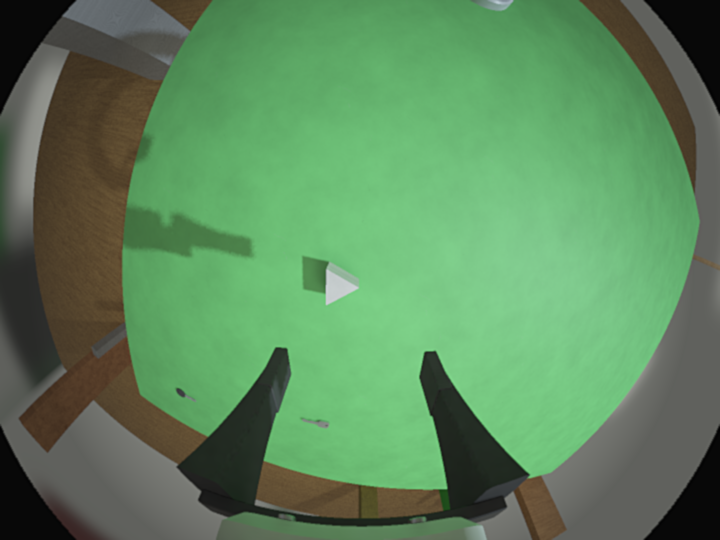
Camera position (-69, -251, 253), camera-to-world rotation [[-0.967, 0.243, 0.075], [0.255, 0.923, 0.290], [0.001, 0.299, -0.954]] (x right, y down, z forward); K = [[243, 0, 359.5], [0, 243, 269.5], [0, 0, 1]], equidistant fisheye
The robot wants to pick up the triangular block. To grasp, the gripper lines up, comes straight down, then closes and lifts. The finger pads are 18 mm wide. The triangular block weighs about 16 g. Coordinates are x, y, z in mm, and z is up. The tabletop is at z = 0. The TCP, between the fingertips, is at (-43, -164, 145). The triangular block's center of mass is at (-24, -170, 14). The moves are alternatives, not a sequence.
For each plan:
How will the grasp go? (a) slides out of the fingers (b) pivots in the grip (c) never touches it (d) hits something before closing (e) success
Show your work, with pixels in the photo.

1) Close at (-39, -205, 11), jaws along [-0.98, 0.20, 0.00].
Open fingertips: (306, 249) and (380, 245)
Their height above the table: 11 mm
Way in: clear.
Between the pads: nothing. They close 8 mm to the side of it.
Answer: c

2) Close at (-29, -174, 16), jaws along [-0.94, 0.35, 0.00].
Open fingertips: (306, 275) and (378, 282)
Their height above the table: 16 mm
Way in: clear.
The fingers overlap it by 11 mm from their tips.
Width at the pads: 32 mm
Once gripped, the pads press on it head-on.
Weight: about 16 g
Center of mass: (338, 283), 6 mm horizontally from the middle of where it's gripped
The pads can hold that.
Answer: e

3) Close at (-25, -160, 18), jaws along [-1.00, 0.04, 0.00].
Open fingertips: (307, 298) and (377, 284)
Their height above the table: 18 mm
Way in: clear.
The fingers overlap it by 10 mm from their tips.
Width at the pads: 36 mm
Once gripped, the pads press on it head-on.
Weight: about 16 g
Center of mass: (338, 283), 8 mm horizontally from the middle of where it's gripped
The pads can hold that.
Answer: e

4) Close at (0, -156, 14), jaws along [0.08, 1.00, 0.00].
Open fingertips: (312, 266) and (329, 329)
Their height above the table: 14 mm
Way in: clear.
The fingers overlap it by 14 mm from their tips.
They meet a corner or a slope.
That's too steep for friction to hold.
Answer: a

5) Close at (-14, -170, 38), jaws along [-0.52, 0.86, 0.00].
Open fingertips: (296, 267) and (354, 318)
Their height above the table: 38 mm
Way in: clear.
Between the pads: nothing. They close 11 mm short of it.
Answer: c

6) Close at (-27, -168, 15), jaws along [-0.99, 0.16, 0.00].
Open fingertips: (306, 287) and (377, 281)
Their height above the table: 15 mm
Way in: clear.
The fingers overlap it by 13 mm from their tips.
Width at the pads: 33 mm
Once gripped, the pads press on it about 5° from head-on.
Weight: about 16 g
Center of mass: (338, 283), 5 mm horizontally from the middle of where it's gripped
The pads can hold that.
Answer: e
